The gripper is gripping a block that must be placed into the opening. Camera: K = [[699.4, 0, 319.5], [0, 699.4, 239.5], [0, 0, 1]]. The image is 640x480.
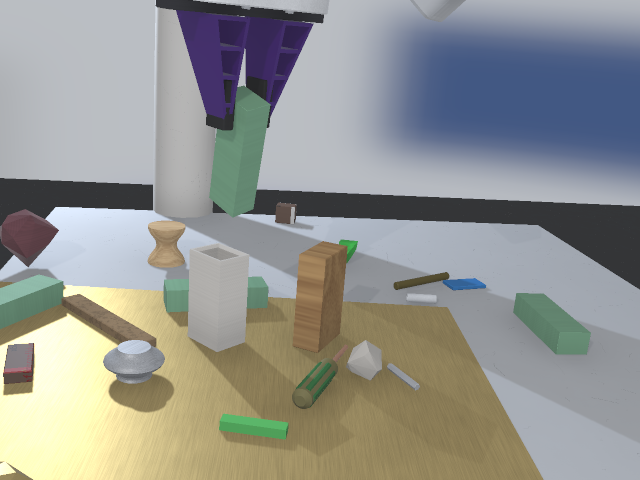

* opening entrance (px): (219, 251)
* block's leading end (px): (231, 203)
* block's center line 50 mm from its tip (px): (239, 140)
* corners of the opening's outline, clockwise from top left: (197, 249), (218, 244), (242, 254), (221, 259)
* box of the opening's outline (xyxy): [197, 244, 242, 259]
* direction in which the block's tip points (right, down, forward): [-0.19, 0.76, 0.63]
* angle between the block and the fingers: 21°
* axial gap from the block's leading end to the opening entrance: 36.4 mm
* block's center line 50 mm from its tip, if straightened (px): (234, 129)
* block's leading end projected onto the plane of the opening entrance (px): (229, 255)
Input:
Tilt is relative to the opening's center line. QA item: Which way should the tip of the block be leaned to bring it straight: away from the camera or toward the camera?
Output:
The tip should be leaned 23° toward the camera.
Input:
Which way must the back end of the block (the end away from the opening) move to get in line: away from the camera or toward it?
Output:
Away from the camera
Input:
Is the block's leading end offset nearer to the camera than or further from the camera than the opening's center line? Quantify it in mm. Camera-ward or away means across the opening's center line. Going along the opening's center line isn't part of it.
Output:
Can't tell exactly from this view: somewhere between 13.0 mm nearer and 3.0 mm nearer. A closer look or another angle would help.
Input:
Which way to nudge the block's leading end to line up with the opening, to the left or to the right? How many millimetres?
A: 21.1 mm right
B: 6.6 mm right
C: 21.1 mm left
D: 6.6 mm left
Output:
D
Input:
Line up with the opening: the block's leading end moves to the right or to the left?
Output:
left
